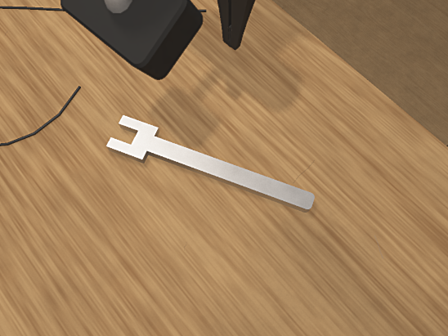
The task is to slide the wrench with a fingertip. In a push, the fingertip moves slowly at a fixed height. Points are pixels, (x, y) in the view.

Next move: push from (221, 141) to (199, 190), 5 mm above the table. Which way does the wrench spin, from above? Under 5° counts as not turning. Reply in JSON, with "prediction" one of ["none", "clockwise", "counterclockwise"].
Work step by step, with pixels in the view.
In the view, it goes mostly down.
The center of mass is at (200, 163).
The push's line passes right of the center of mass.
Pushing down, right of the center of mass, turns it clockwise.
Answer: {"prediction": "clockwise"}
